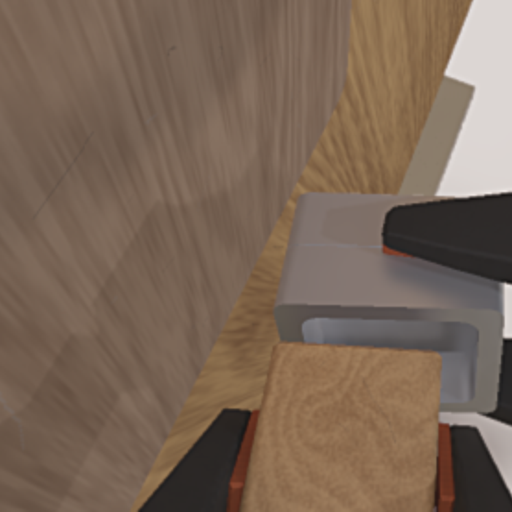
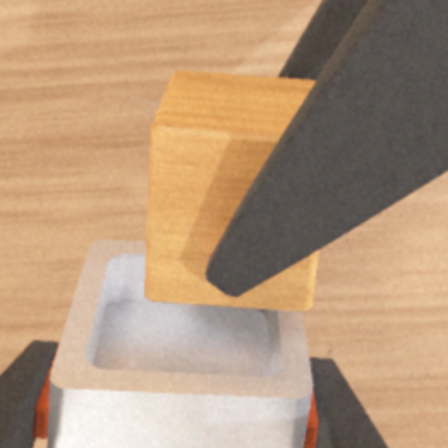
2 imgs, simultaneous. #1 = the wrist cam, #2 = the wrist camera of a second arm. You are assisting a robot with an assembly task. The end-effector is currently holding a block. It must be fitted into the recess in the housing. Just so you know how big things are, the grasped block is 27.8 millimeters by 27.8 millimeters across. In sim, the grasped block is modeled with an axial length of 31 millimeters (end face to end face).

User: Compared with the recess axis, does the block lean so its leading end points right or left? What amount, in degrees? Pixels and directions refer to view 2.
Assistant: Right, 2°
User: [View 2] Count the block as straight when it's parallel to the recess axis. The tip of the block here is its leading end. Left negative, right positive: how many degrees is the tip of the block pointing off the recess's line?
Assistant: 2°
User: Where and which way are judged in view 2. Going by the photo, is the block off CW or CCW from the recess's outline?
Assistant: It's off 4° CW.
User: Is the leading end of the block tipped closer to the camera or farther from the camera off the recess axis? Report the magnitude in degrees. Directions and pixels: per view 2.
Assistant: 0°
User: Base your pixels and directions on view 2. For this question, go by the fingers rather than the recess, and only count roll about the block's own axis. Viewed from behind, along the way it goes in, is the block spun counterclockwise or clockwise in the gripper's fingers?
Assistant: counterclockwise
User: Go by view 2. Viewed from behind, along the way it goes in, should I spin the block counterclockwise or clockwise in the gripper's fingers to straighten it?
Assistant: clockwise
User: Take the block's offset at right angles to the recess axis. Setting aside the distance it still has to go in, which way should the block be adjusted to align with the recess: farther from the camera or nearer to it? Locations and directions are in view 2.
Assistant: Nearer
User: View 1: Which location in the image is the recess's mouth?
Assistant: x=393, y=363
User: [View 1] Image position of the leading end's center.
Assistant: x=359, y=380
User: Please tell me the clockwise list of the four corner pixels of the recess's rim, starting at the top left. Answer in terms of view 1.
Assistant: x=299, y=317, x=479, y=322, x=474, y=403, x=317, y=399
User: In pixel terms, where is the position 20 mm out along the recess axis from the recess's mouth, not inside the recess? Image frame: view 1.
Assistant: x=382, y=476
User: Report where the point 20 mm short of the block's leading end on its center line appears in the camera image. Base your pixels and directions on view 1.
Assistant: x=343, y=505
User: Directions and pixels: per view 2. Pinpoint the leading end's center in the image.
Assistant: x=232, y=261
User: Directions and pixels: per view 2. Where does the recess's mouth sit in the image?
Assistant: x=189, y=308
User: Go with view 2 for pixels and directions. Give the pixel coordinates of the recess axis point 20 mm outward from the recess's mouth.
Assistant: x=200, y=207
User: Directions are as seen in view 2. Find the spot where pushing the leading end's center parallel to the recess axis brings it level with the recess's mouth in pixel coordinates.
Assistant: x=228, y=293
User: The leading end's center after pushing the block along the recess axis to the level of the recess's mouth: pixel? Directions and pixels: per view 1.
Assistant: x=363, y=344
